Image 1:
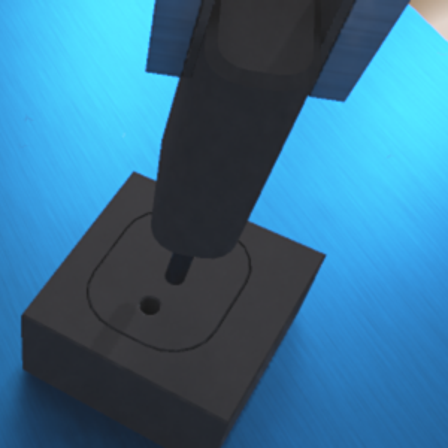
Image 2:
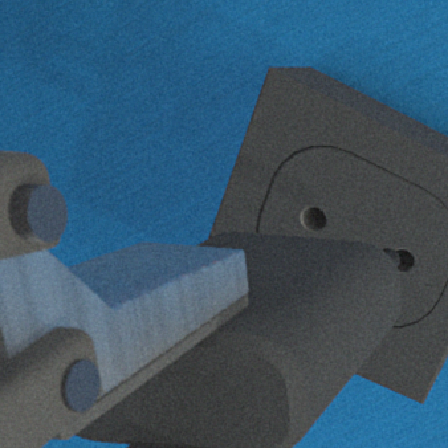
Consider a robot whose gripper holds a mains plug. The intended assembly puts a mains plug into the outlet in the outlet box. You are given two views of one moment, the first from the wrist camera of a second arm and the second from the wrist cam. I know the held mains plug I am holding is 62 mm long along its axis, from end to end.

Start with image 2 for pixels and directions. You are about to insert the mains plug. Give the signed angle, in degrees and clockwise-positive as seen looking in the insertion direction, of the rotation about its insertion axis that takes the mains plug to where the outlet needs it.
+23°
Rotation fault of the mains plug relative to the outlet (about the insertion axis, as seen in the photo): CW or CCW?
CCW
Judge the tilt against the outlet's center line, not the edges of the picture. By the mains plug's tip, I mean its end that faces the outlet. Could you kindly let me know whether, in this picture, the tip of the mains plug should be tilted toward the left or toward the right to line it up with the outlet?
The tip should be tilted toward the left.
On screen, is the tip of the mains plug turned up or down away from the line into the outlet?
up
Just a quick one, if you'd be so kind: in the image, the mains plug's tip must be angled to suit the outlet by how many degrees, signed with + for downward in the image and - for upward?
+4°
